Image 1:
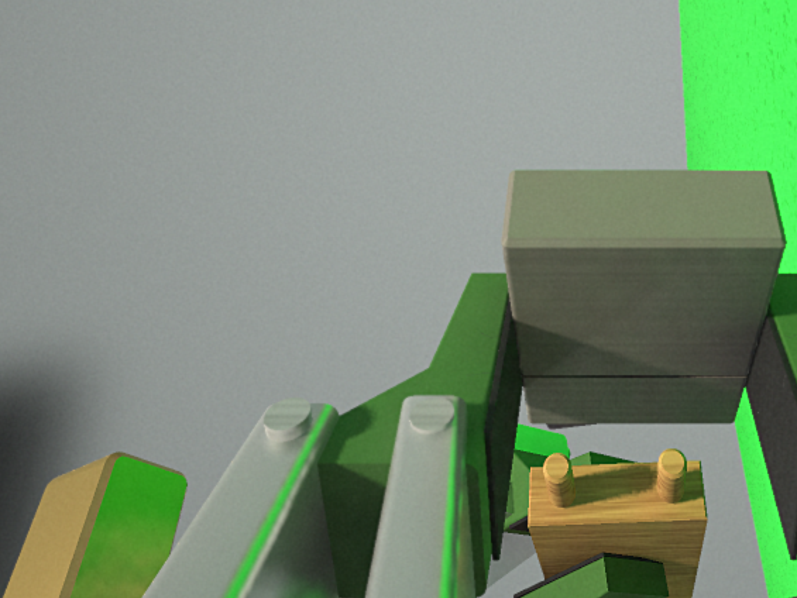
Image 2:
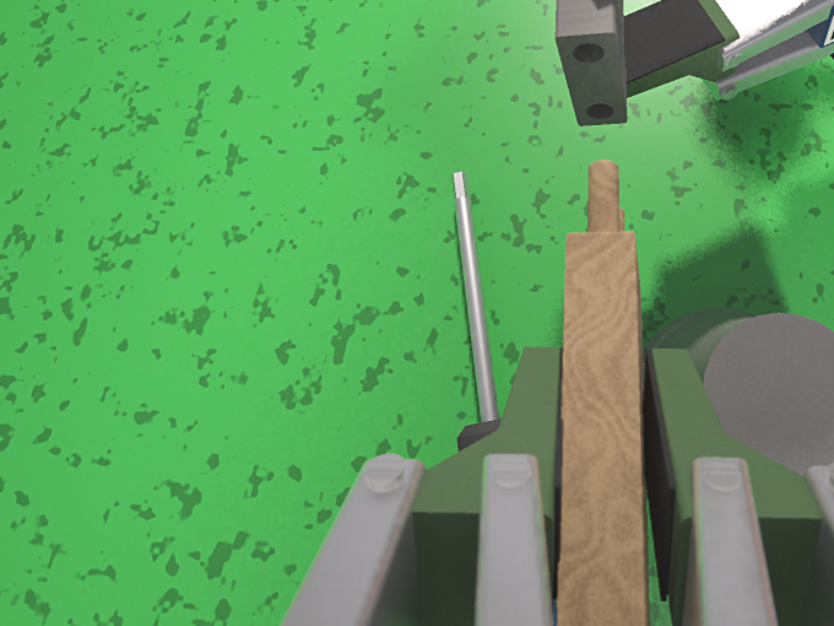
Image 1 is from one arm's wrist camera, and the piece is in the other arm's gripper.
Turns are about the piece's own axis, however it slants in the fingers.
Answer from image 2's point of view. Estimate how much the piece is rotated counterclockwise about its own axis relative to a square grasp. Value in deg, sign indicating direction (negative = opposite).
7
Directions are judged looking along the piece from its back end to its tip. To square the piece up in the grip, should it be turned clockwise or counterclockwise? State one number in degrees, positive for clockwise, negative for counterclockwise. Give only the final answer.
7
